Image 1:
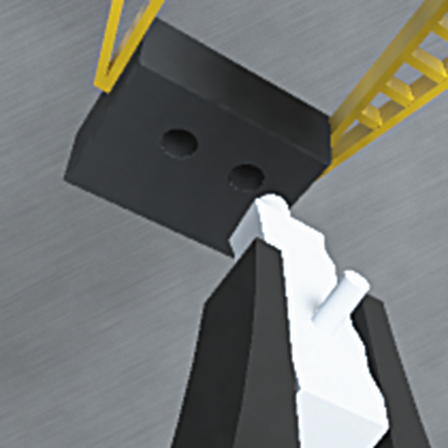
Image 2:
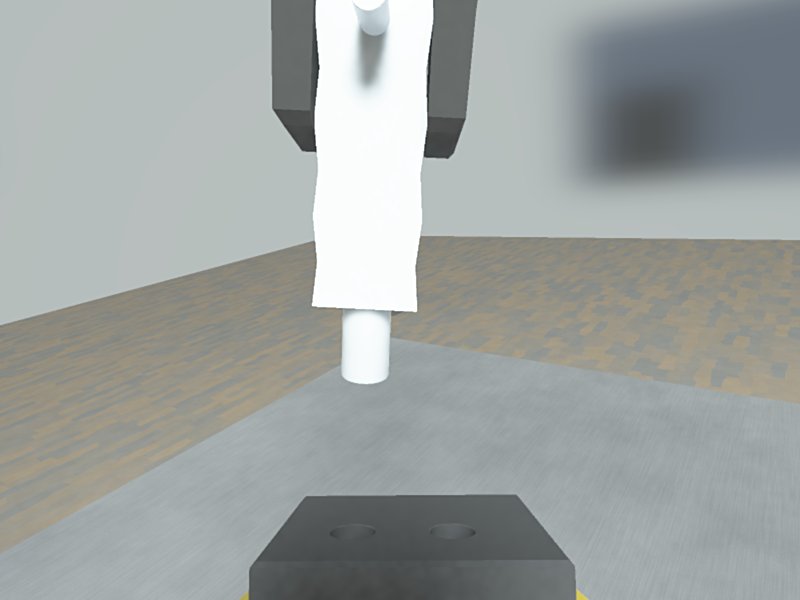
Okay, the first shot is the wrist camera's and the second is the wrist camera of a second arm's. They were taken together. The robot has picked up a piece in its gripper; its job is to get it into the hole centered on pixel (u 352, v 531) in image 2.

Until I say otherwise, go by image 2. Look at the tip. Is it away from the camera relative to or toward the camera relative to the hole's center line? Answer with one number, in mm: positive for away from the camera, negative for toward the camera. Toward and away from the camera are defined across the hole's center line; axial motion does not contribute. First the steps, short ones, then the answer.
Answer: Image 2: tip at [364, 375], hole at [352, 531]
Image 1: tip at [269, 211], hole at [246, 178]
Let g be the gap along the axis, d the offset away from image 2's camera, and s the offset to the right in image 2
s ≈ 1.7 mm
In image 2 it looks 18.7 mm out along the axis: 0.95 g + 0.3 d = 18.7
In image 1 it looks 5.2 mm out along the axis: 0.65 g + 0.7 d - 0.3 s = 5.2
Solving: g = 24.2 mm, d = -14.3 mm
Final answer: -14.3

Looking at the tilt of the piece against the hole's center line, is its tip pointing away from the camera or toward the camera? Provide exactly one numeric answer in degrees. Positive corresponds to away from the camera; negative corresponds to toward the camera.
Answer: +20

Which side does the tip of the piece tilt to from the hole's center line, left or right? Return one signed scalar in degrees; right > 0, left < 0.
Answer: -2
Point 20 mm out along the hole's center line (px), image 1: [242, 249]
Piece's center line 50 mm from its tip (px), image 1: [315, 389]
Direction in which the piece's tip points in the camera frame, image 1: [-0.14, -0.48, 0.87]
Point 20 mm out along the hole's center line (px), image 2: [353, 398]
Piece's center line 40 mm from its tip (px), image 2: [376, 46]
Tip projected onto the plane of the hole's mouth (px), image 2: [365, 567]
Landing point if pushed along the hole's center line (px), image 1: [272, 124]

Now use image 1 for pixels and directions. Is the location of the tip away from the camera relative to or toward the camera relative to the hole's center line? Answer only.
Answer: Toward
